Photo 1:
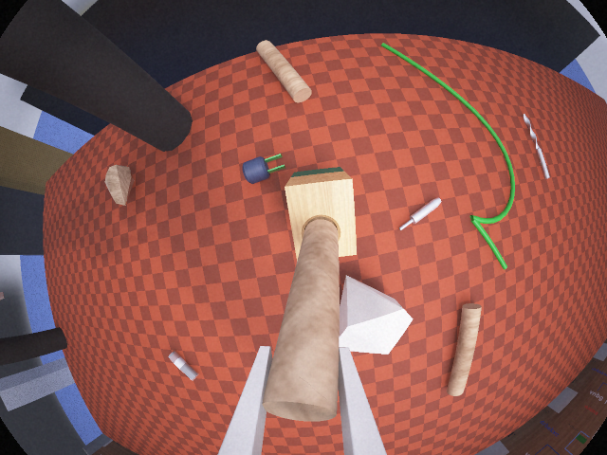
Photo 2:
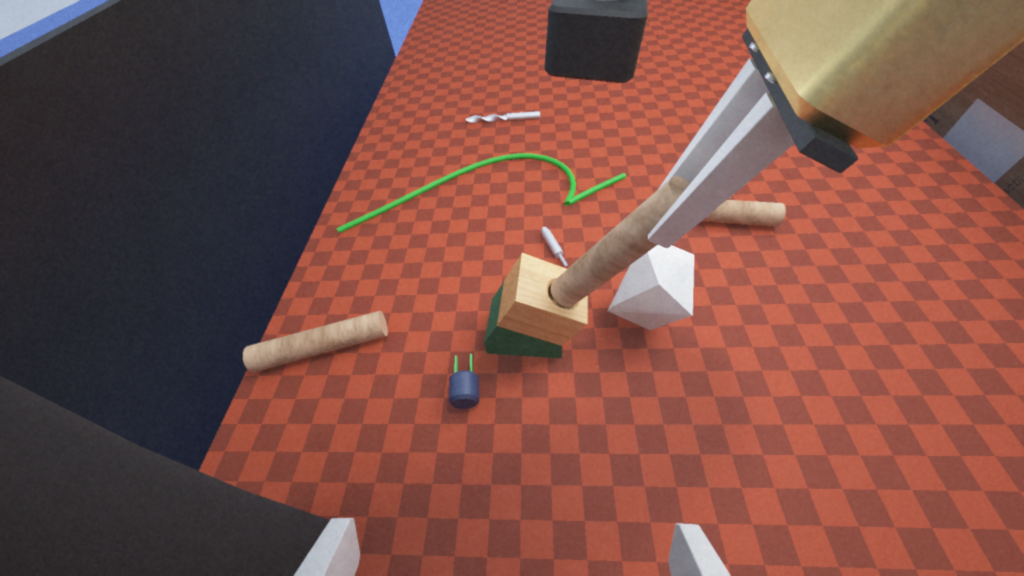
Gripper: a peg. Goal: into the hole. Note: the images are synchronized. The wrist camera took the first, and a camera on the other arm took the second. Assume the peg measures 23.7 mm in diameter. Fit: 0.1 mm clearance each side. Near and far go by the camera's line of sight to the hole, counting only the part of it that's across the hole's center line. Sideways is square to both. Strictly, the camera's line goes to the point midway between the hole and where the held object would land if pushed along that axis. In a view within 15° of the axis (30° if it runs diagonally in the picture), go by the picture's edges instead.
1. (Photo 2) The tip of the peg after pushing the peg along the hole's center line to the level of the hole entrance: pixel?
(563, 293)

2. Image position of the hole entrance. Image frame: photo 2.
(563, 293)

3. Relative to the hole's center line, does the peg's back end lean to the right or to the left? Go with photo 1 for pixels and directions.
Left

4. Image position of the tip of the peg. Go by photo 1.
(321, 234)

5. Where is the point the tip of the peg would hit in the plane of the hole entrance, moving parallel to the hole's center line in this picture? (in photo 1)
(321, 233)

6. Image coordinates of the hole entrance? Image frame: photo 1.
(321, 233)

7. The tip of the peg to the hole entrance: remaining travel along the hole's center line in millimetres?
1.5 mm

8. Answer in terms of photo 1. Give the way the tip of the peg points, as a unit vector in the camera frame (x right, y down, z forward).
[0.12, -0.45, 0.88]

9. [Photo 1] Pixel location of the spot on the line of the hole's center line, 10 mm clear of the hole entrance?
(321, 239)

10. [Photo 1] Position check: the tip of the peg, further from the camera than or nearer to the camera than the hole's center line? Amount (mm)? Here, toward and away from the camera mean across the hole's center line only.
0.1 mm further

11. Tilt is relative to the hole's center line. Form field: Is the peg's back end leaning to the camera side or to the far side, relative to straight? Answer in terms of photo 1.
The back end leans 5° to the far side.

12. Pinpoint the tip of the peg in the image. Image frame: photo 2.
(564, 292)

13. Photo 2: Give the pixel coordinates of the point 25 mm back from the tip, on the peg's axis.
(583, 277)

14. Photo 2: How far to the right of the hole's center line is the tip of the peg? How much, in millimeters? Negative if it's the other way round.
0.1
